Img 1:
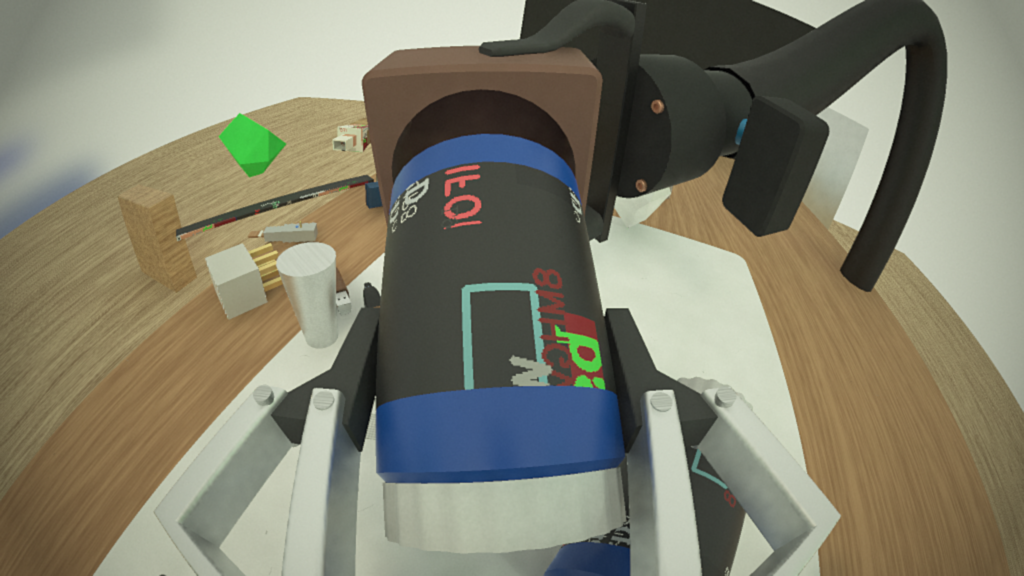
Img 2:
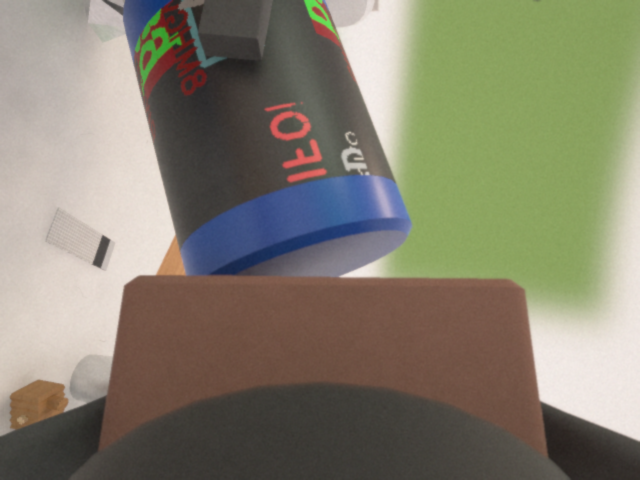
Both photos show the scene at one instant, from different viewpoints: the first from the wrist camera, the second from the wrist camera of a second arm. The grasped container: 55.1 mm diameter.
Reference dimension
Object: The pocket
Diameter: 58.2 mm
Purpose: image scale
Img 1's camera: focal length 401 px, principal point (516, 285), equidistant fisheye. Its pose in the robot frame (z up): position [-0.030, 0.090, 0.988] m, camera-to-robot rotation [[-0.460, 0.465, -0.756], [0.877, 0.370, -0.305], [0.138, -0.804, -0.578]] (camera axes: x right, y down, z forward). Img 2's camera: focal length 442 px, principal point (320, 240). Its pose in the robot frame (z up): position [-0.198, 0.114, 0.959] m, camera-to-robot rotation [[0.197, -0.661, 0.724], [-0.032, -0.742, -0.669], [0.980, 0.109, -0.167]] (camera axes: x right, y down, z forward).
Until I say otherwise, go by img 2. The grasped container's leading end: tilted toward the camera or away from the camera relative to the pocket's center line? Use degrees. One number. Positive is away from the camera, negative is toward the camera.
4

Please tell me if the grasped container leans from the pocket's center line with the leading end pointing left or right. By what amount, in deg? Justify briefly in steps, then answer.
Leading end at (307, 272)
50 mm back along its center line: (251, 98)
If it were straight, that would be at (310, 97)
The difference has a component of 58.1 px left
At about 3.65 px/mm, that's 58.1 / 3.65 = 15.9 mm
Its tail end leans asin(15.9 / 50) = 19° that way, so its leading end points right
So: Right, 19 degrees
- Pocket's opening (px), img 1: (482, 178)
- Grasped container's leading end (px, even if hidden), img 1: (484, 199)
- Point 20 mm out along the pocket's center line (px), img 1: (479, 213)
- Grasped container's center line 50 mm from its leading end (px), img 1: (493, 363)
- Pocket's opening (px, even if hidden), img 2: (316, 308)
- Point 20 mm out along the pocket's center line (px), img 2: (317, 229)
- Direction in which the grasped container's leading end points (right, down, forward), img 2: [0.31, 0.92, -0.24]
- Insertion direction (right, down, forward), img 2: [-0.01, 0.95, -0.31]
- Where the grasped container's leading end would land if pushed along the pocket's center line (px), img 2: (306, 307)
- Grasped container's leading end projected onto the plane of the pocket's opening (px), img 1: (486, 184)

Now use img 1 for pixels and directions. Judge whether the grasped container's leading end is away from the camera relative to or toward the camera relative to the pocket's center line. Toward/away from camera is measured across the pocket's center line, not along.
Away
